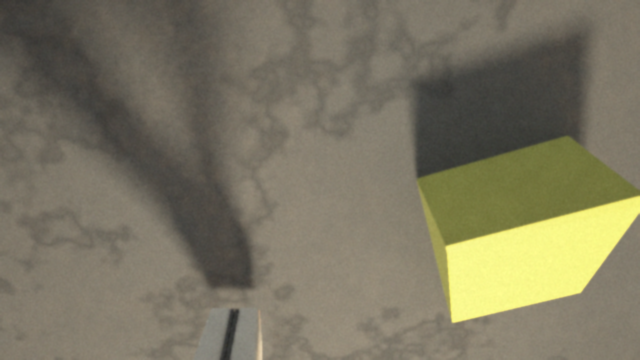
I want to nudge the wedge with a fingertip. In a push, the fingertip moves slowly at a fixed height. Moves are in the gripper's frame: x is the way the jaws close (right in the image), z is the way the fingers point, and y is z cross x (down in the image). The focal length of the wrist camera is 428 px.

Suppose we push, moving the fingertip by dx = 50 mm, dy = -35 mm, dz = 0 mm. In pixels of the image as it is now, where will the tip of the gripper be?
(463, 214)

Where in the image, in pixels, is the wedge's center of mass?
(513, 238)

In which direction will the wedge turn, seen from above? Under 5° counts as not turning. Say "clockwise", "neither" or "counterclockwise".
clockwise
